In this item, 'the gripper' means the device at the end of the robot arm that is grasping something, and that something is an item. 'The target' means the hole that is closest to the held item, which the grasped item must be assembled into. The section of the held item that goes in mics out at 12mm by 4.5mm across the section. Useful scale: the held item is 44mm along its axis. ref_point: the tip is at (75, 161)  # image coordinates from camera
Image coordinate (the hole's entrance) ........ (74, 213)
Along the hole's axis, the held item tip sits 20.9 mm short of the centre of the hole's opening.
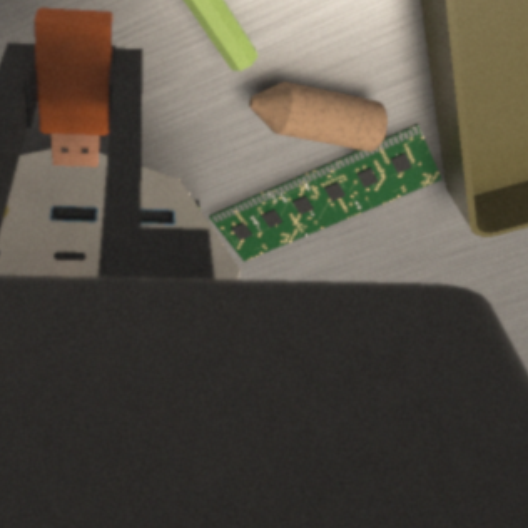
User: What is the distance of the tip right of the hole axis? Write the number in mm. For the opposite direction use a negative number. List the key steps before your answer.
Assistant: Tip at (75, 161), hole at (74, 213)
Gap along the axis ≈ 20.9 mm
Pushed straight in, it lands at (73, 215)
Its miss has a component of 0.1 px left
Scale that way ≈ 3.52 px/mm
Offset = 0.1 / 3.52 = 0.0 mm
Answer: 0.0
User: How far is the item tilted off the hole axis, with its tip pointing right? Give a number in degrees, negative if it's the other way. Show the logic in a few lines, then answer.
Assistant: Tip at (75, 161)
30 mm back along its center line: (74, 67)
If it were straight, that would be at (79, 67)
The difference has a component of 4.7 px left
At about 4.19 px/mm, that's 4.7 / 4.19 = 1.1 mm
Its tail end leans asin(1.1 / 30) = 2° that way, so its tip points right
Answer: +2
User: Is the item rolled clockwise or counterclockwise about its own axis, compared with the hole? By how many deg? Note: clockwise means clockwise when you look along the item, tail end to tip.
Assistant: clockwise, 1°
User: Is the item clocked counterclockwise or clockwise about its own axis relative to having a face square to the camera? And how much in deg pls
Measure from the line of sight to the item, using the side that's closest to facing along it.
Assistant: clockwise, 6°
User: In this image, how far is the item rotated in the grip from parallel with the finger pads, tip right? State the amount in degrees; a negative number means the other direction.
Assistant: 0
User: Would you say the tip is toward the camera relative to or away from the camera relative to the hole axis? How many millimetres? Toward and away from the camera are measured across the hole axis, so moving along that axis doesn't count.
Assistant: toward, 0.7 mm
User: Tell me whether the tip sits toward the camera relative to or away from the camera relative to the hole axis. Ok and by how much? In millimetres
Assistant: toward, 0.7 mm
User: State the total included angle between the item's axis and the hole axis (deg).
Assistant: 2°
